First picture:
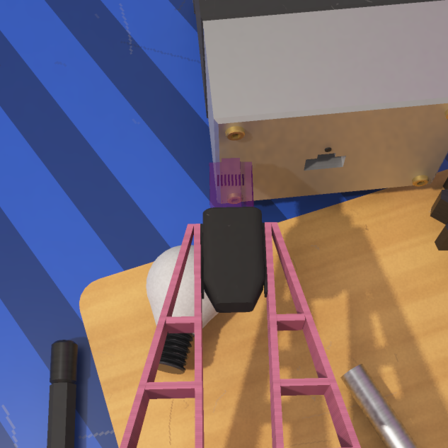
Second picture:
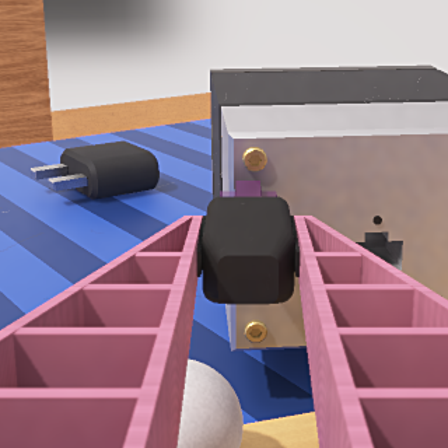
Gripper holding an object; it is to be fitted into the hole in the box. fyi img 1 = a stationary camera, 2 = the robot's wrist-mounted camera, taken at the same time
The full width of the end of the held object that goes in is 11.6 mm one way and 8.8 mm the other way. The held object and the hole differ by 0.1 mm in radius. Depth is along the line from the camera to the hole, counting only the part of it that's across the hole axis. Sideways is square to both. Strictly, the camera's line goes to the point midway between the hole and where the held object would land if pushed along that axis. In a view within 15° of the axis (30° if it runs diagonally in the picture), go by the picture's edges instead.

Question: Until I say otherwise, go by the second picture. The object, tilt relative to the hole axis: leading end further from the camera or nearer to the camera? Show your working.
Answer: If it were straight, the object would be seen about 18° from end-on
It's seen about 17° from end-on
Its tail end leans 18 - 17 = 1° nearer to the camera, so its leading end points further from the camera
Answer: further

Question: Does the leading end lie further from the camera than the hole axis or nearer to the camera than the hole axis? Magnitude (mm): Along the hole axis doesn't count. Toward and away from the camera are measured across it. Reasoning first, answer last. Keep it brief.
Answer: The second picture: leading end at (248, 206), hole at (375, 256)
The first picture: leading end at (230, 167), hole at (324, 163)
Let g be the gap along the axis, d the offset away from the second picture's camera, and s the offset to the right in the second picture
s ≈ -20.1 mm
In the second picture it looks -22.6 mm out along the axis: 0.41 g + 0.9 d + 0.12 s = -22.6
In the first picture it looks -3.6 mm out along the axis: 0.89 g + 0.44 d - 0.11 s = -3.6
Solving: g = 5.9 mm, d = -25.1 mm
Answer: 25.1 mm nearer

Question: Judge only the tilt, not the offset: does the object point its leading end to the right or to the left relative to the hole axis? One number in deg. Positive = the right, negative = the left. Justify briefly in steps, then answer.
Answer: Leading end at (248, 206)
30 mm back along its center line: (248, 257)
If it were straight, that would be at (261, 257)
The difference has a component of 12.1 px to the left
At about 5.78 px/mm, that's 12.1 / 5.78 = 2.1 mm
Its tail end leans asin(2.1 / 30) = 4° that way, so its leading end points to the right
Answer: 4
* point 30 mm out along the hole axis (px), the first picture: (340, 256)
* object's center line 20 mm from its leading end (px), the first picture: (232, 234)
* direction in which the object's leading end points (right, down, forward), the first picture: [-0.03, -0.94, 0.35]
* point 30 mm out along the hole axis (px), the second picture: (412, 312)
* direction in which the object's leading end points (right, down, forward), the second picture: [0.00, -0.27, 0.96]
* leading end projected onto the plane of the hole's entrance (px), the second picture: (246, 197)
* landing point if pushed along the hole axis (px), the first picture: (228, 148)

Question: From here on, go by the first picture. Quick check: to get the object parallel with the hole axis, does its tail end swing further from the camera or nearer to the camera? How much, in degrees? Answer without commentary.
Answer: 1° further
